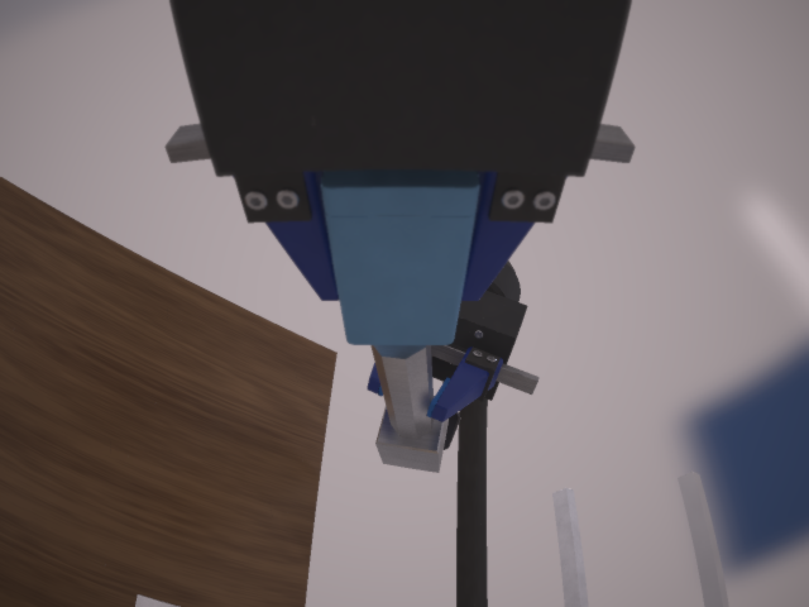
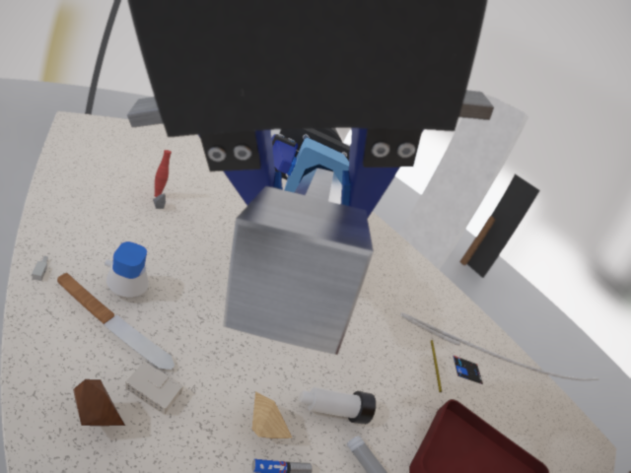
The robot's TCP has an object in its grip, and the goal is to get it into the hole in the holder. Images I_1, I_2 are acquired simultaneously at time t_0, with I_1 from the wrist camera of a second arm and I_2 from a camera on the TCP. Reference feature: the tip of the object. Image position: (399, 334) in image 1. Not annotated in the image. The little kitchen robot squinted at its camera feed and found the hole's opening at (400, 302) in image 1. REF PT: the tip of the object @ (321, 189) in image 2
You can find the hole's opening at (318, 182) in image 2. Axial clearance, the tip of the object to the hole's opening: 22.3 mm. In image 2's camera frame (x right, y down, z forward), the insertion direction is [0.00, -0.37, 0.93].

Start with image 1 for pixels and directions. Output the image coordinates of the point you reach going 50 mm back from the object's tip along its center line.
(409, 396)
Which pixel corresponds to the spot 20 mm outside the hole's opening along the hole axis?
(399, 335)
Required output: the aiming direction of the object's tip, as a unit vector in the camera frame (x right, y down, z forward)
[-0.09, -0.66, -0.75]
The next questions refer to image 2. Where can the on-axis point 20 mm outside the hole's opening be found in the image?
(319, 190)
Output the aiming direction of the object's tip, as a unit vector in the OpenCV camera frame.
[0.10, -0.37, 0.93]
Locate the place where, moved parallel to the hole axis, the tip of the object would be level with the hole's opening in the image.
(319, 180)
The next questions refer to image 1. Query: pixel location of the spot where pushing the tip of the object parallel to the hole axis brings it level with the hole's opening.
(399, 298)
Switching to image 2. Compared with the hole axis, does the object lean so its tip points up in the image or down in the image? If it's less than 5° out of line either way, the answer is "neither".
neither
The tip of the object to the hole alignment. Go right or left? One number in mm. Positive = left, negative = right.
1
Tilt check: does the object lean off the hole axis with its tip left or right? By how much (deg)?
Right, 5.8°
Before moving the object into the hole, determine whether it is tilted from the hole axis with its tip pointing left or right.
Right
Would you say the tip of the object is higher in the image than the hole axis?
Yes
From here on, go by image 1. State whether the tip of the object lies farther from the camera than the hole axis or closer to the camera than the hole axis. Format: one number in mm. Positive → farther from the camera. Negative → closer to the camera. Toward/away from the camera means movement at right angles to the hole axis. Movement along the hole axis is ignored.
2
